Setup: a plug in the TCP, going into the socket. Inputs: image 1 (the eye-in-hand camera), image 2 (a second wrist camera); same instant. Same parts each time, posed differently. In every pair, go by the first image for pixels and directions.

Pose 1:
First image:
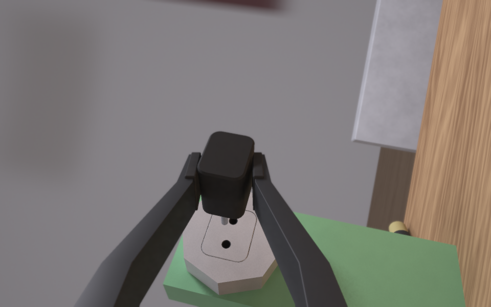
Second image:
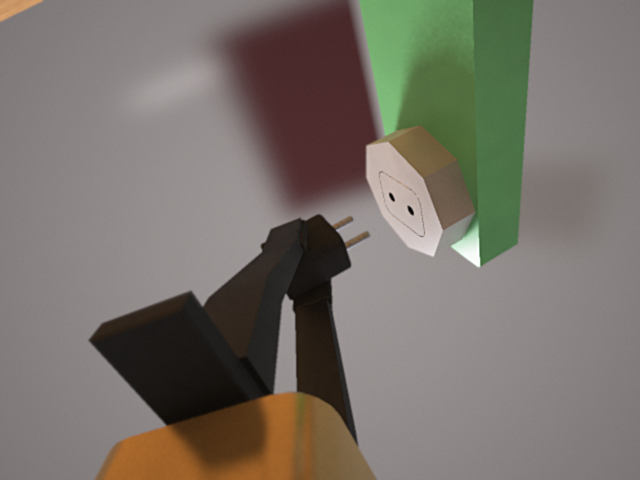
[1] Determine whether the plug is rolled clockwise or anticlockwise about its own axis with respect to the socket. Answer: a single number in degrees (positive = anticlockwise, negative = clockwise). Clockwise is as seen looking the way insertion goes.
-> 0
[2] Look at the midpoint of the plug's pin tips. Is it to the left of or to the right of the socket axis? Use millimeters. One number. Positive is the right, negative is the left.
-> -0.1
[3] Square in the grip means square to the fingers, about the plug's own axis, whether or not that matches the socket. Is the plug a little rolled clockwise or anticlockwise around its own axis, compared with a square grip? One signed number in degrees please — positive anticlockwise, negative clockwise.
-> -14
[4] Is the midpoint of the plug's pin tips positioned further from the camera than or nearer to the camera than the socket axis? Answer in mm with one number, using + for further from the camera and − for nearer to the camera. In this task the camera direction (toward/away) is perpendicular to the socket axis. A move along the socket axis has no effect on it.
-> +0.5
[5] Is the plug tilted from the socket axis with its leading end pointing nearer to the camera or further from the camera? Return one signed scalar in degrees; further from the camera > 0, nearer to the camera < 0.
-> 0
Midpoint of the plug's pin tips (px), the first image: (228, 209)
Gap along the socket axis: 28.0 mm

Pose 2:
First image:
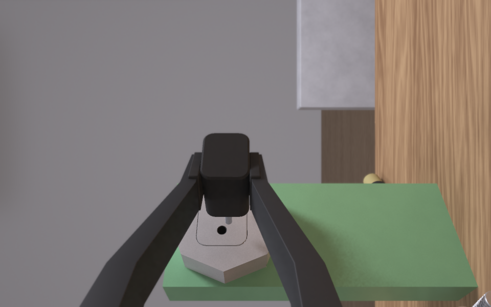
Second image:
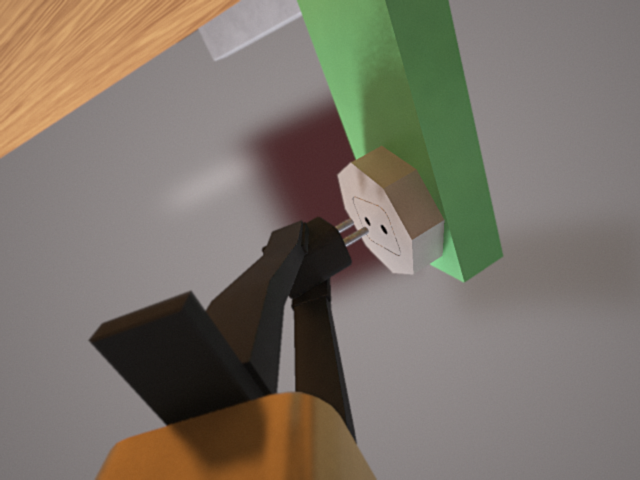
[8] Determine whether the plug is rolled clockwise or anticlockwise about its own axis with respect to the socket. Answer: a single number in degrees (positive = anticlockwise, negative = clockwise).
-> 0
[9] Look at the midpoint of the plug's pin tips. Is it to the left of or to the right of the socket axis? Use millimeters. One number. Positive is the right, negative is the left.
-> +4.7
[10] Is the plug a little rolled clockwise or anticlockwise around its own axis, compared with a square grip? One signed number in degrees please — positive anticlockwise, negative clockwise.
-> 0
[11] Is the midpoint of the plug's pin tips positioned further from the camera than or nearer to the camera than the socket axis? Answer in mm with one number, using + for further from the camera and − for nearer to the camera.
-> +0.8
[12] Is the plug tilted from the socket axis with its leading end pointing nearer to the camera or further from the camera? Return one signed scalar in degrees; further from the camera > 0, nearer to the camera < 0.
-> -1
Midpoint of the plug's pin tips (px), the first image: (229, 208)
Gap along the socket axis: 8.6 mm

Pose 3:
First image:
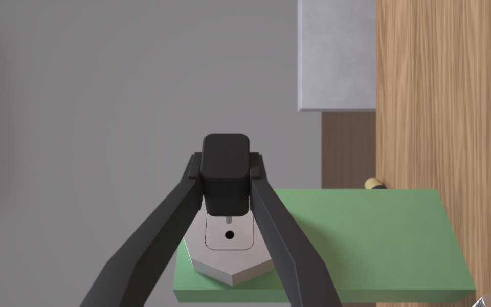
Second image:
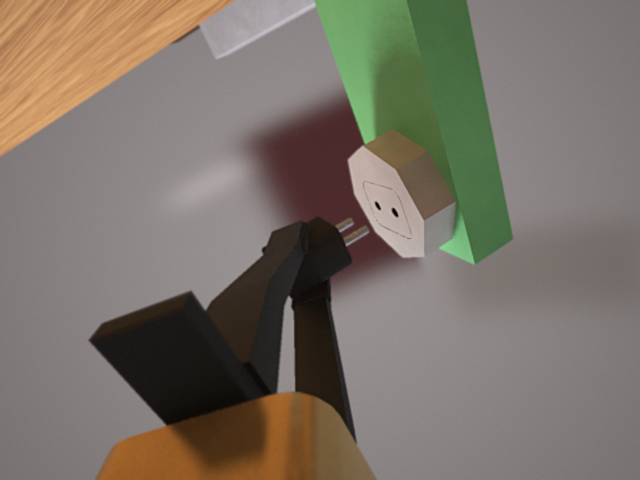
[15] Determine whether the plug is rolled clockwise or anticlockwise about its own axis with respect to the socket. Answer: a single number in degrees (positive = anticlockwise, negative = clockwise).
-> 0
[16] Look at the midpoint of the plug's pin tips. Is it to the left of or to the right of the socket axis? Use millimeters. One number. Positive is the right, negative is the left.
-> 0.0
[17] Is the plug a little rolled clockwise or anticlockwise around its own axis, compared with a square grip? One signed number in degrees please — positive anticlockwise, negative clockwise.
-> 0
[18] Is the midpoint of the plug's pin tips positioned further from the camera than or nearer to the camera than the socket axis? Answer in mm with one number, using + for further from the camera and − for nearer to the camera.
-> 0.0
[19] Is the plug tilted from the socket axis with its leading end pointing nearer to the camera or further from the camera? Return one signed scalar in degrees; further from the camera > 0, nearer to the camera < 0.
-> 0
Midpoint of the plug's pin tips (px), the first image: (229, 208)
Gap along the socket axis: 19.1 mm

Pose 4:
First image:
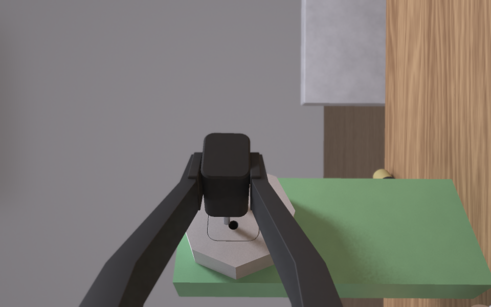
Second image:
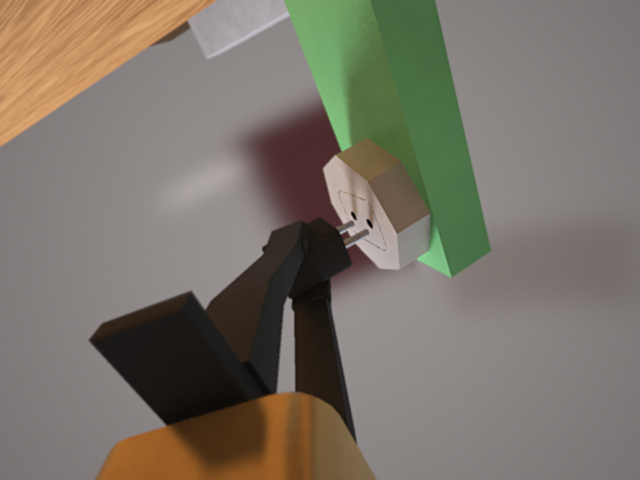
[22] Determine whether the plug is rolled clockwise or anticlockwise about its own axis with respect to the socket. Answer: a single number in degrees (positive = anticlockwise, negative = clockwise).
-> 0
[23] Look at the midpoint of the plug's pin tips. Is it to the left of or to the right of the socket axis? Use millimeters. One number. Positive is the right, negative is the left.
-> -4.2
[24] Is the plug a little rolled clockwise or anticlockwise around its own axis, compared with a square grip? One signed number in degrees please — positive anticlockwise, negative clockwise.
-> 0
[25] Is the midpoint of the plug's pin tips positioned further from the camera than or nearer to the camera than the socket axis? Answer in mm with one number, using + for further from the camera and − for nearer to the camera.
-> +1.1
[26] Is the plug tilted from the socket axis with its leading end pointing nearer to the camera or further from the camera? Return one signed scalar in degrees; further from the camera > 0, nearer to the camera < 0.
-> -2
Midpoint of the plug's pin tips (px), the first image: (227, 209)
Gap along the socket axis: 1.9 mm
